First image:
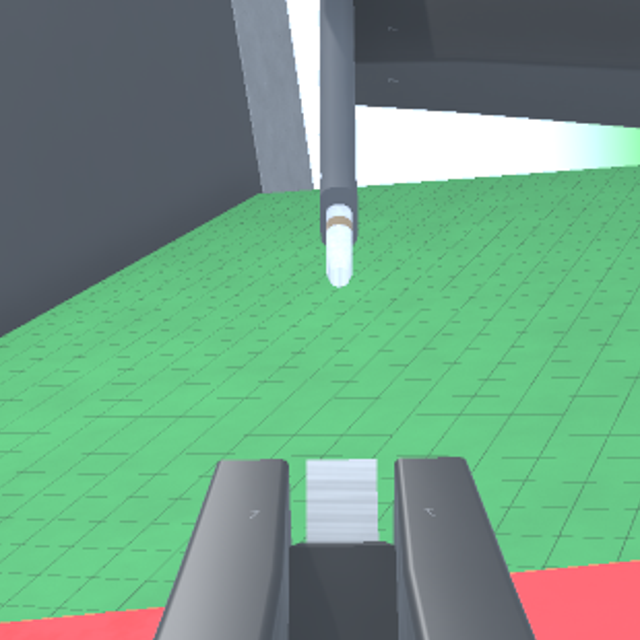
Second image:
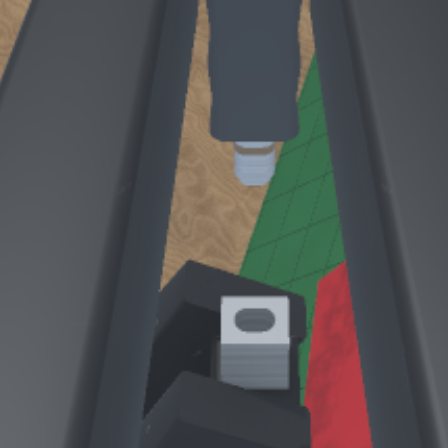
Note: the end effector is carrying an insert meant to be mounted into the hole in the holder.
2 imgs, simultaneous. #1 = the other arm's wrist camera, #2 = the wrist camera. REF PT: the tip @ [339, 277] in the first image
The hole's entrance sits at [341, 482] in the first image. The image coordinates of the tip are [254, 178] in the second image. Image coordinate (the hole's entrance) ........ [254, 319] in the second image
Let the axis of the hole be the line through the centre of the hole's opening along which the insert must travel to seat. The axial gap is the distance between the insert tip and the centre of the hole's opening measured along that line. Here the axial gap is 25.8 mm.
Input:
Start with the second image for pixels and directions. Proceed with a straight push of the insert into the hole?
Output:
Yes. It's lined up and straight, so guide it straight in.
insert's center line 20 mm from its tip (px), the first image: [338, 141]
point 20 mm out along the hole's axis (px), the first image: [340, 320]
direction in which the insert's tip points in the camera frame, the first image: [0.00, 0.88, -0.48]
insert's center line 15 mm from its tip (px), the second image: [254, 83]
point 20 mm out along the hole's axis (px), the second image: [254, 213]
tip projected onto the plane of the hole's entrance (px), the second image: [254, 319]
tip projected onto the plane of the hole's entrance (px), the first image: [341, 482]

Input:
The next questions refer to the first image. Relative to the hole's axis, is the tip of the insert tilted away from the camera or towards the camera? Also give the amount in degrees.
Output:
0°
